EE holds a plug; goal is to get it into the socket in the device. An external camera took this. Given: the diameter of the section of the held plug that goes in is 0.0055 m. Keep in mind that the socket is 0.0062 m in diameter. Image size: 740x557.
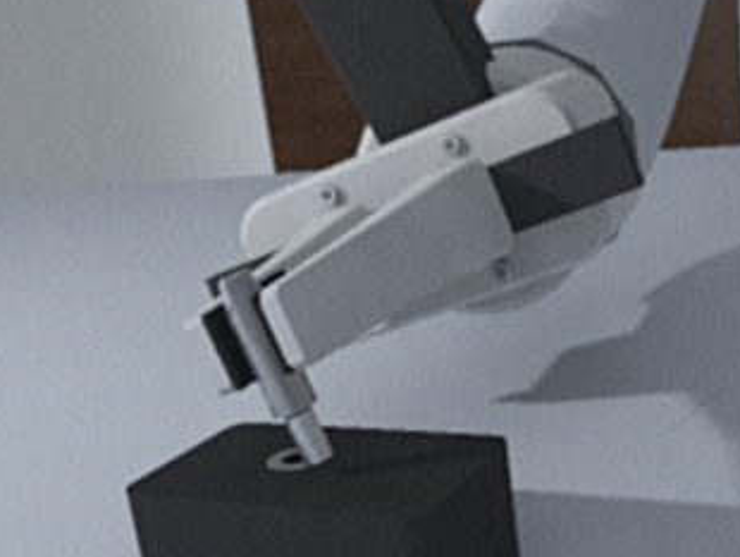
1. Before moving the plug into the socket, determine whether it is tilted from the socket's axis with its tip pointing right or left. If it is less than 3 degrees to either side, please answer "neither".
Right

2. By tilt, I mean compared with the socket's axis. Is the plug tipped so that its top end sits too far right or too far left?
left

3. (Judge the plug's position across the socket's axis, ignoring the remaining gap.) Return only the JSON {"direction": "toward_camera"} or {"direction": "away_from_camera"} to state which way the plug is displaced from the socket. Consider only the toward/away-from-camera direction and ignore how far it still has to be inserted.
{"direction": "toward_camera"}

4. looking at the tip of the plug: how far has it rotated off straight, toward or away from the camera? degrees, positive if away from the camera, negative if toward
-7°

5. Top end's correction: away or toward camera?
toward

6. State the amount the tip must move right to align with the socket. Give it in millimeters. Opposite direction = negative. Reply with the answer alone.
-4.3

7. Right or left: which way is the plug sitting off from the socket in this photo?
right
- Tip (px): (321, 462)
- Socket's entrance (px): (297, 458)
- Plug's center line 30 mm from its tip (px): (251, 313)
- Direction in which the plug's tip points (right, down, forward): [0.38, 0.90, 0.23]
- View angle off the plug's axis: 77 degrees
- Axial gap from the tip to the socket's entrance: 2.6 mm
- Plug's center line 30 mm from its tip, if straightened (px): (294, 304)
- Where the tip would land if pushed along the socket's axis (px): (323, 475)
